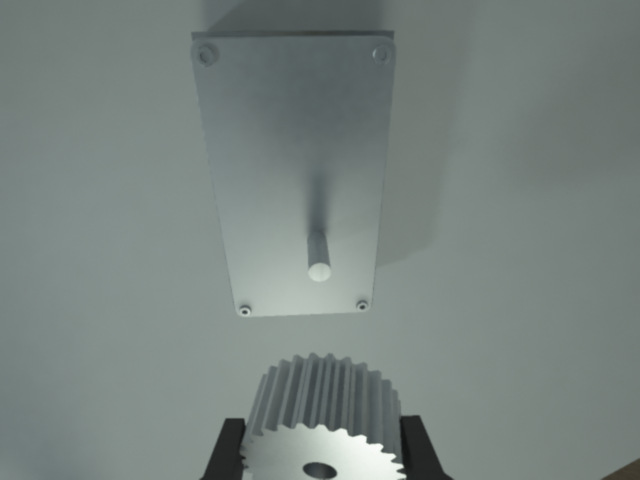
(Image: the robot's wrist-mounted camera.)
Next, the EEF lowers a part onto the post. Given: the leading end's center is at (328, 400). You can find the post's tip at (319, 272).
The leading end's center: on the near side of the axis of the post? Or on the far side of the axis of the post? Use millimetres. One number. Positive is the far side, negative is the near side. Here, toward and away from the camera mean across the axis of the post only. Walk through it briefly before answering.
Leading end at (328, 400), post at (319, 272)
Gap along the axis ≈ 41.5 mm
Pushed straight on, it lands at (320, 308)
Its miss has a component of 36.2 px to the far side
Scale that way ≈ 1.94 px/mm
Offset = 36.2 / 1.94 = 18.7 mm
Answer: 18.7
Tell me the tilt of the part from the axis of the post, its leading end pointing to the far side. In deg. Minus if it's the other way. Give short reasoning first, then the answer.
Leading end at (328, 400)
20 mm back along its center line: (320, 469)
If it were straight, that would be at (333, 469)
The difference has a component of 0.4 px to the far side
At about 1.92 px/mm, that's 0.4 / 1.92 = 0.2 mm
Its tail end leans asin(0.2 / 20) = 1° that way, so its leading end points to the near side
Answer: -1
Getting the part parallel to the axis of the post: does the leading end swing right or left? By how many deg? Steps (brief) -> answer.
Leading end at (328, 400)
20 mm back along its center line: (320, 469)
If it were straight, that would be at (333, 469)
The difference has a component of 13.7 px left
At about 3.78 px/mm, that's 13.7 / 3.78 = 3.6 mm
Its tail end leans asin(3.6 / 20) = 10° that way, so its leading end points right
Answer: 10° left
